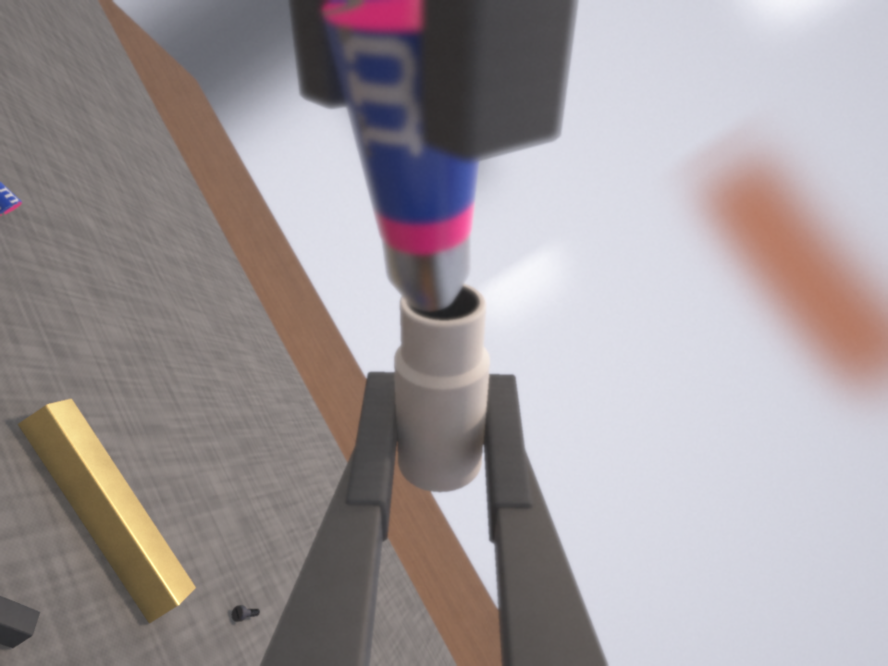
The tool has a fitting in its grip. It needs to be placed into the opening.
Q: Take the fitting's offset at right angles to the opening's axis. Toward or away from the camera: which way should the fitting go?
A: Away from the camera
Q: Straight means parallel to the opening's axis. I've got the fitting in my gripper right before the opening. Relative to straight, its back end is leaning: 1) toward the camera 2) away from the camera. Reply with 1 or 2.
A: 1
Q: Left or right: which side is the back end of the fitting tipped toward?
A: Left
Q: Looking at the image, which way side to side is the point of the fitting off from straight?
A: Right
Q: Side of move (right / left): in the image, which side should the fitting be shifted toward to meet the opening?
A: Right
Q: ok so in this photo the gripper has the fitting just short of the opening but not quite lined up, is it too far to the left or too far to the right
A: too far to the left
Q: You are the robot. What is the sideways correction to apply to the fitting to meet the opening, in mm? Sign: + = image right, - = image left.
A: +2 mm
